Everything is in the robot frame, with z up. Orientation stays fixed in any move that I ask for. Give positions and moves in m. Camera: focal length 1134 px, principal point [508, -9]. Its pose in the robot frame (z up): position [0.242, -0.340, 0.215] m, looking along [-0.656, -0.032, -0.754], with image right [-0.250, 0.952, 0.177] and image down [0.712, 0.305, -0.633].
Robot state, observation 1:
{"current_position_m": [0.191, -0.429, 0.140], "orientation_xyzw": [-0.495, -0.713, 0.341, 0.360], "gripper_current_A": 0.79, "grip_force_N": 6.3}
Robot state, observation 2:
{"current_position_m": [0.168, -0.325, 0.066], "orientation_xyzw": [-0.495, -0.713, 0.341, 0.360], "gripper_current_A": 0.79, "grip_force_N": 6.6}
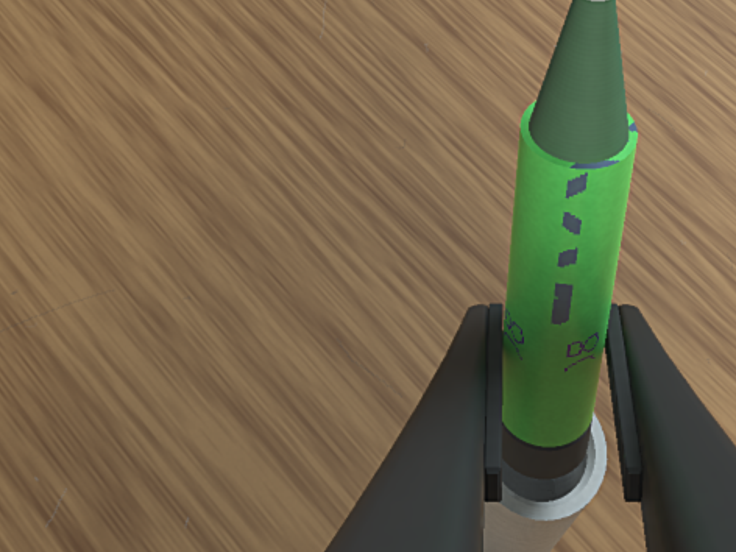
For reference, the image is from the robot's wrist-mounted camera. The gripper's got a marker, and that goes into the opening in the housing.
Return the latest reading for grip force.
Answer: 6.6 N
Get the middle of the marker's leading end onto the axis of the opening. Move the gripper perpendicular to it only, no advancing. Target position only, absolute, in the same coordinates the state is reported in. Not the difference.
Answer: [0.168, -0.324, 0.066]
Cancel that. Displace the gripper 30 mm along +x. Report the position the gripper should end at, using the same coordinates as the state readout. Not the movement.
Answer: [0.198, -0.325, 0.066]
